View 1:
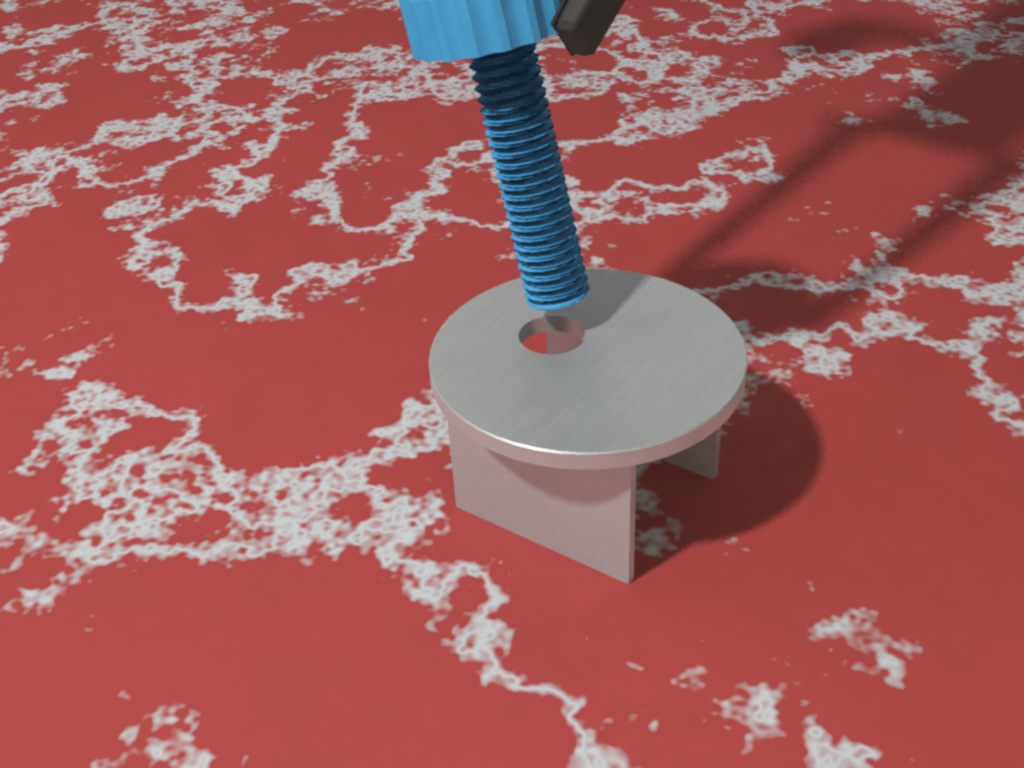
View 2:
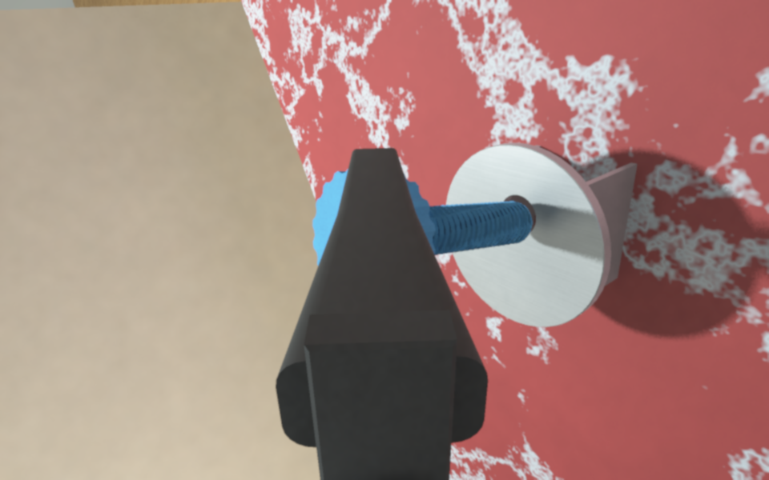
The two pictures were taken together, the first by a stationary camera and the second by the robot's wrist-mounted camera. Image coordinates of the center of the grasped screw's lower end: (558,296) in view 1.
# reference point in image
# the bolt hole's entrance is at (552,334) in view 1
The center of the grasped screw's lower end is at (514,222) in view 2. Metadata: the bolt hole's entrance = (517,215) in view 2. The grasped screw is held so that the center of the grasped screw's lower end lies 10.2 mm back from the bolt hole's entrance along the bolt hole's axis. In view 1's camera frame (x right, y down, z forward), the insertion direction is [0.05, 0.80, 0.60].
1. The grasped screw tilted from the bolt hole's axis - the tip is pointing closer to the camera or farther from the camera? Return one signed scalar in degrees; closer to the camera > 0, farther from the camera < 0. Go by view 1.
9.0

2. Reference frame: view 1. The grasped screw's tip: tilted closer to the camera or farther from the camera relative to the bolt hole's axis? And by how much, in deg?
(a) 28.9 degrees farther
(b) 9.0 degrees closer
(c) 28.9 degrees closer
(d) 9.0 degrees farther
b

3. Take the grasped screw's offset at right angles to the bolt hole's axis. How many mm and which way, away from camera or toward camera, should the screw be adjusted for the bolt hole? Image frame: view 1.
5 mm toward the camera.

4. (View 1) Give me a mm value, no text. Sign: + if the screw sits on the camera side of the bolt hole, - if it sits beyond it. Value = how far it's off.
-5

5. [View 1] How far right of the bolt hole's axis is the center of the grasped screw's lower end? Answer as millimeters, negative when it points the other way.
2
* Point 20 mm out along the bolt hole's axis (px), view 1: (550,278)
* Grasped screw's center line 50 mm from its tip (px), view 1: (522,139)
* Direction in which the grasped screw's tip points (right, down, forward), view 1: [0.23, 0.86, 0.45]
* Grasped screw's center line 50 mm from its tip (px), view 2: (442,229)
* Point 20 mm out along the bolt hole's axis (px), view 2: (490,226)
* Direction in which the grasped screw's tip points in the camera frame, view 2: [0.76, -0.08, 0.65]
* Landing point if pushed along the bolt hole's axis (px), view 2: (527,216)
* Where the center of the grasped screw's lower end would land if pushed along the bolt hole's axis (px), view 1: (559,324)
